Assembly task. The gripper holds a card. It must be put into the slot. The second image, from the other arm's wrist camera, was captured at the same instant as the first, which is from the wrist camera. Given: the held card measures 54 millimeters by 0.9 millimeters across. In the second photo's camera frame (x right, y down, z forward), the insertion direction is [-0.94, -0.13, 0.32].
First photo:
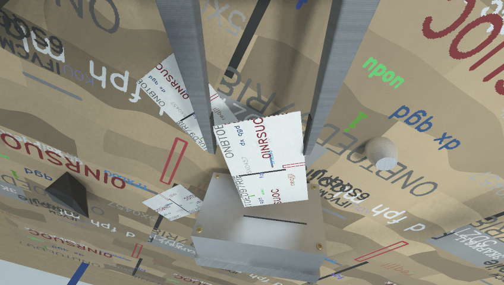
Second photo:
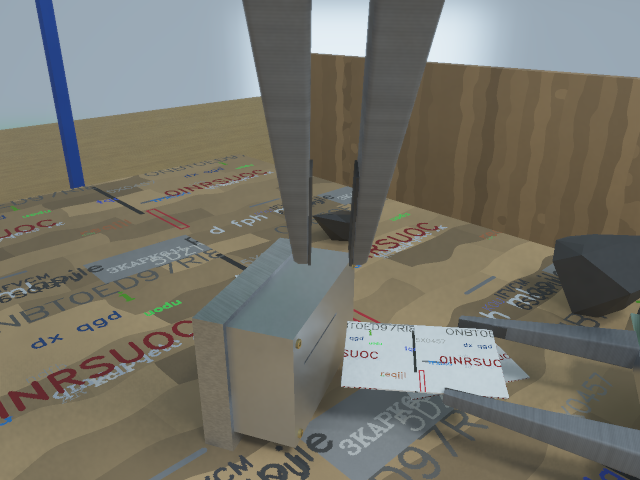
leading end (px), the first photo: (275, 203)
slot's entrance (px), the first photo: (274, 219)
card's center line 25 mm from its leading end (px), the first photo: (270, 184)
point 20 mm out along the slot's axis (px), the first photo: (276, 206)
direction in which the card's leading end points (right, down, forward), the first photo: [0.21, 0.75, 0.62]
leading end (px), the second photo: (344, 351)
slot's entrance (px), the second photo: (321, 336)
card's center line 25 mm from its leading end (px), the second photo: (388, 354)
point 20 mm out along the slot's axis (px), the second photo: (355, 343)
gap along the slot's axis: 13.6 mm
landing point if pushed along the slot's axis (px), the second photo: (321, 347)
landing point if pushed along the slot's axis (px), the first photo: (274, 211)
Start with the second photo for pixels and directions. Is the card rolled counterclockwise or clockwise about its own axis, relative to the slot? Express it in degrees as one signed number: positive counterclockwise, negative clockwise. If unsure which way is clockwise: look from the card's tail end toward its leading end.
7.2
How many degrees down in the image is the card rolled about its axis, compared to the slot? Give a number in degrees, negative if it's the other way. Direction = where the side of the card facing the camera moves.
7.2
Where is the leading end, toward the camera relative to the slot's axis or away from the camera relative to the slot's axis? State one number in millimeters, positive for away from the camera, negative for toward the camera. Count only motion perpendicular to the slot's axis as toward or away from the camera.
4.9
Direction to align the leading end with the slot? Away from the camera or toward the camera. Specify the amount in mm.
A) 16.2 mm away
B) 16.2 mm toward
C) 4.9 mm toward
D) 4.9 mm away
C
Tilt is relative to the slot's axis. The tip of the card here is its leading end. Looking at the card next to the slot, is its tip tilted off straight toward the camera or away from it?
Its tip is tilted off toward the camera.
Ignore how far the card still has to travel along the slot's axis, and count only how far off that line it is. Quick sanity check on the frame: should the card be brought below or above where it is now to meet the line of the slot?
Above
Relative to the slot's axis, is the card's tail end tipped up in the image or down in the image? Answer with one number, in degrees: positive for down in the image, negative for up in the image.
-7.6
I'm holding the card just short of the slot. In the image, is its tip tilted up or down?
Down
